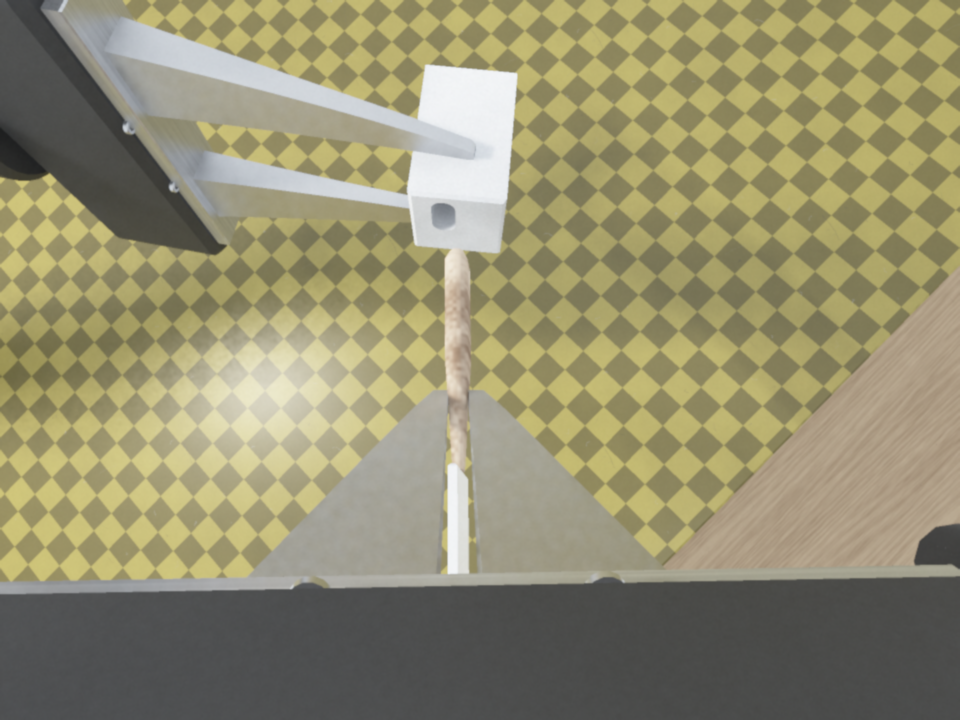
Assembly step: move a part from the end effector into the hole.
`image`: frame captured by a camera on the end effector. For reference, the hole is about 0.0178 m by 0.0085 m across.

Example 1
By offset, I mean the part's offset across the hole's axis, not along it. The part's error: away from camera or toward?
Toward the camera.
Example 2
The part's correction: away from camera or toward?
Away from the camera.
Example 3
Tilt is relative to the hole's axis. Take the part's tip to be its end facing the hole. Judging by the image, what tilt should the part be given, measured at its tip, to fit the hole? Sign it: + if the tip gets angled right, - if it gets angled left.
6°
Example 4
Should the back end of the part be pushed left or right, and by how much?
Left, 6°
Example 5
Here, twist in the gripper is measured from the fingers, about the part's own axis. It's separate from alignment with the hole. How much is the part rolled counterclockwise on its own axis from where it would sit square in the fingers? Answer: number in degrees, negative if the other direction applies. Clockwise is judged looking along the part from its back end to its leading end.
+6
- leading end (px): (457, 255)
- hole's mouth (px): (443, 217)
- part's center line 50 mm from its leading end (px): (458, 398)
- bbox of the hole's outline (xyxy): [430, 202, 455, 230]
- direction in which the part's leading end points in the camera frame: [-0.02, -0.95, 0.32]
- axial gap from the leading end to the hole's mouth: 17 mm
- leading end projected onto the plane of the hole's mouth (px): (462, 212)
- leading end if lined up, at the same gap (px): (438, 259)
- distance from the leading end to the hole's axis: 8 mm
